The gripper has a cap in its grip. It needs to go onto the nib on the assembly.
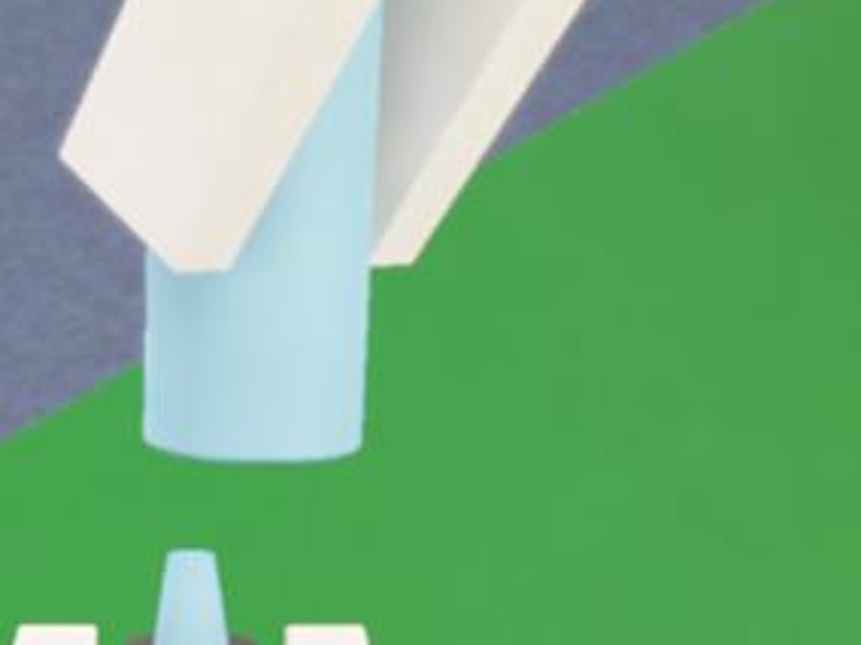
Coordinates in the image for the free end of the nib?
(190, 554)
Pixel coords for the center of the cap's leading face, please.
(252, 443)
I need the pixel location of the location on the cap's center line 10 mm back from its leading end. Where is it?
(257, 297)
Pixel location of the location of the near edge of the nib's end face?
(190, 558)
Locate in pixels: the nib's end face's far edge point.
(191, 551)
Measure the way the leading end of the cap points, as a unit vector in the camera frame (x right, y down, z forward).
[-0.03, 0.96, 0.29]
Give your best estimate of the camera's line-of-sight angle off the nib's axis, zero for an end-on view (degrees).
79.8
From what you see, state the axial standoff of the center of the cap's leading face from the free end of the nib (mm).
7.3
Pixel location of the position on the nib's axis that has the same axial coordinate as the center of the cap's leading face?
(190, 448)
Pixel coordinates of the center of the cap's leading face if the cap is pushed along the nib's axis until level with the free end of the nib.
(251, 547)
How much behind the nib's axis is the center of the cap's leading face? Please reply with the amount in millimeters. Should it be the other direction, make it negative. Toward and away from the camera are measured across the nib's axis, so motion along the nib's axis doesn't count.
3.0
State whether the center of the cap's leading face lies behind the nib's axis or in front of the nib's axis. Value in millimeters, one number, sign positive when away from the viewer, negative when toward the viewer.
3.0
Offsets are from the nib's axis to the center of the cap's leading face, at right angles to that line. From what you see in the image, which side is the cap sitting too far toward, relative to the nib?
The right
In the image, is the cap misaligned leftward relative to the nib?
No
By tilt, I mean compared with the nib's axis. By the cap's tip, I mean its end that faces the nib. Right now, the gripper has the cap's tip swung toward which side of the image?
Left
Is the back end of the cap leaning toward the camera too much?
Yes
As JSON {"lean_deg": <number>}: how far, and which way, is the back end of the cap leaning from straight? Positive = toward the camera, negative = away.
{"lean_deg": 2.7}
